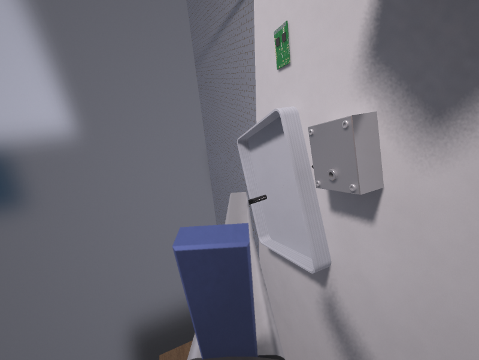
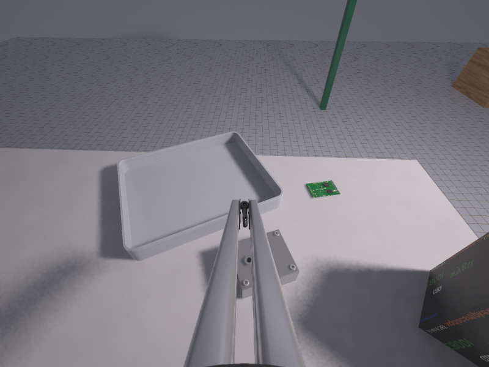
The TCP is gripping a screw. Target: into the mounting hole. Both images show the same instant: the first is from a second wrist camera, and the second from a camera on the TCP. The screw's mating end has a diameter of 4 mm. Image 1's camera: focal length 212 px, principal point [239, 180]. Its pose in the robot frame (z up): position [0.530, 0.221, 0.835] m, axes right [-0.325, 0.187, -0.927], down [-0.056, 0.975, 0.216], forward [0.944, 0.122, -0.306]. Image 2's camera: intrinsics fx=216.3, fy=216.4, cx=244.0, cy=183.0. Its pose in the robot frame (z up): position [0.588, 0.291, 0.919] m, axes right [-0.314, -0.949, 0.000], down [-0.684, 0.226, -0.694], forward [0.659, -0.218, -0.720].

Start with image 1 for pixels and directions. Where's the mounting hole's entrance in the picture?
[330, 175]
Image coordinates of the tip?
[265, 196]
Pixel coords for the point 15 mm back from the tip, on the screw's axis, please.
[249, 202]
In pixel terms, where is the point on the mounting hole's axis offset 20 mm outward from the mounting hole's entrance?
[312, 179]
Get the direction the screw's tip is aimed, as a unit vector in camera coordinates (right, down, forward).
[0.91, -0.25, 0.34]
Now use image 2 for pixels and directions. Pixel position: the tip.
[245, 225]
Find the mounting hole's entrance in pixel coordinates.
[249, 259]
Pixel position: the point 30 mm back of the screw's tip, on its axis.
[244, 204]
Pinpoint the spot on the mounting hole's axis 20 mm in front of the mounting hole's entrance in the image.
[249, 250]
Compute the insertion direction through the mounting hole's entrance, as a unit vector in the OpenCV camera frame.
[0.00, 0.69, 0.72]
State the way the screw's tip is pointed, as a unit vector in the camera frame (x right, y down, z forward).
[0.02, 0.66, 0.75]
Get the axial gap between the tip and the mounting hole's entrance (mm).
64.8 mm
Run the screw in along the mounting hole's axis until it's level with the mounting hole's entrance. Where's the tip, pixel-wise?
[245, 259]
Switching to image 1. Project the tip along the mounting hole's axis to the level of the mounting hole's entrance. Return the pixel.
[330, 179]
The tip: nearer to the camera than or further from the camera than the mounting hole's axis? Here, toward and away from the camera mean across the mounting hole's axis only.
Further
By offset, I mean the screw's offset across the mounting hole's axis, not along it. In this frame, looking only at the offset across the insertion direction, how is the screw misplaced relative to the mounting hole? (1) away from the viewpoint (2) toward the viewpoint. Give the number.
1
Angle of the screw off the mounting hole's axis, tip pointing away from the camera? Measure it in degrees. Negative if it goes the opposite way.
2
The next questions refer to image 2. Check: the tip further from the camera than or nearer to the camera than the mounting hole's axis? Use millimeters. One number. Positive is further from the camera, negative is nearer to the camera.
-0.2
